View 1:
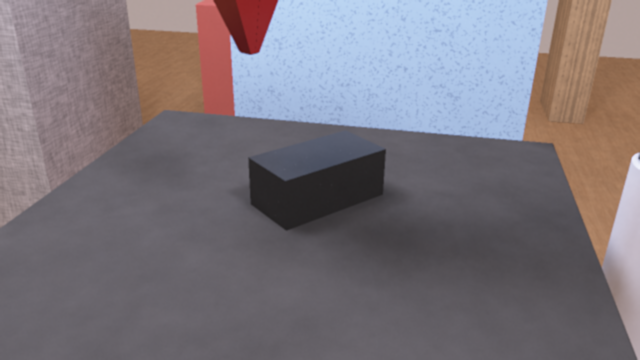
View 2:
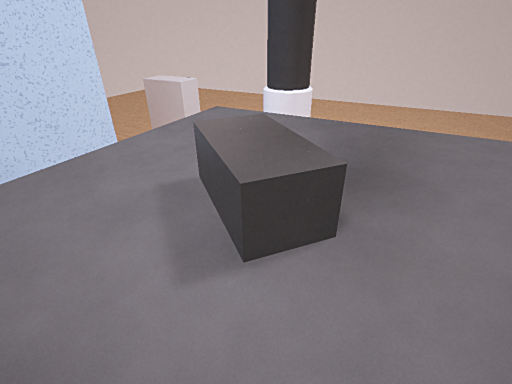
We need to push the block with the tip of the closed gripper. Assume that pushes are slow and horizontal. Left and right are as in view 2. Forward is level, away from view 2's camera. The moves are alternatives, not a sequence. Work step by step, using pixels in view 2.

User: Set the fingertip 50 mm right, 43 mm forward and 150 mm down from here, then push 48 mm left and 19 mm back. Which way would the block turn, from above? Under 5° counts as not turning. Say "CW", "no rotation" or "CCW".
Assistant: Center of mass: (255, 171)
Path: (374, 211) to (307, 228)
Looking along the push, its line passes 51 mm left of the center of mass.
Pushing on the left turns it clockwise.
Answer: CW

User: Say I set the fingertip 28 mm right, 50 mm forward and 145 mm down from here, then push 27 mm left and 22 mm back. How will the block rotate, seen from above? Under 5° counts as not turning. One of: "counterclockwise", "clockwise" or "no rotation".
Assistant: Center of mass: (255, 171)
Path: (340, 199) to (305, 218)
Looking along the push, its line passes 50 mm left of the center of mass.
Pushing on the left turns it clockwise.
Answer: clockwise

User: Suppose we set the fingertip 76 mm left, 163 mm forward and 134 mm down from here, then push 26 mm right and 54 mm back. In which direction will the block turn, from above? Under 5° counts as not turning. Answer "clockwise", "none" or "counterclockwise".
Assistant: Center of mass: (255, 171)
Path: (210, 134) to (231, 154)
The line of the push goes through the center of mass.
That leaves almost no lever to turn it.
Answer: none
